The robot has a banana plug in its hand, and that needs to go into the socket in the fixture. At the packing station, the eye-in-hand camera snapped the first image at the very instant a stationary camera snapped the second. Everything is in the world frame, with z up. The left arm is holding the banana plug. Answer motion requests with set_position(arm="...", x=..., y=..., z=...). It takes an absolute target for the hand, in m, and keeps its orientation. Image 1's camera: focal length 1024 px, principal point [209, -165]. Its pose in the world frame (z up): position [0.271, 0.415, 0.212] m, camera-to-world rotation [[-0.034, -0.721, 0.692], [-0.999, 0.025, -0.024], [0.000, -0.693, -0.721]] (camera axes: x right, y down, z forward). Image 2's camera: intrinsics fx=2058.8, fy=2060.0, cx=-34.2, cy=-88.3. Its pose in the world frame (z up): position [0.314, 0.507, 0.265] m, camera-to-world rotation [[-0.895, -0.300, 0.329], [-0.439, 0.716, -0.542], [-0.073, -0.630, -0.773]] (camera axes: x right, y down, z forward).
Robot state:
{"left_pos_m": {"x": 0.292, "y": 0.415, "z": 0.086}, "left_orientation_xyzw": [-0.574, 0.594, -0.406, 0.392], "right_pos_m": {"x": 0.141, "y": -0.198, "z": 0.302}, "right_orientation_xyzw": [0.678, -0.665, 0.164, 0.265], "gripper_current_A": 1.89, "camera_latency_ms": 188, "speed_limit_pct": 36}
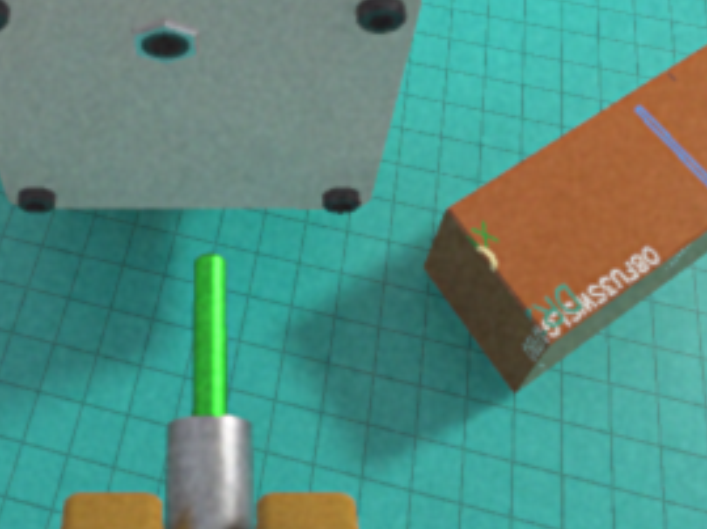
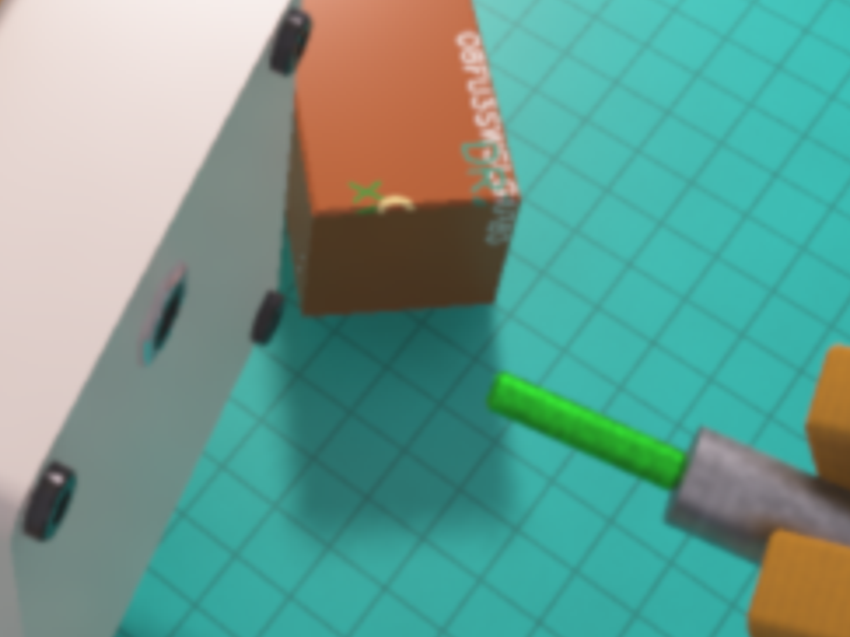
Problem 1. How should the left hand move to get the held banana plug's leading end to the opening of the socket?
set_position(arm="left", x=0.322, y=0.420, z=0.086)
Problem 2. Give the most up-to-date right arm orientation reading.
[0.678, -0.665, 0.164, 0.265]
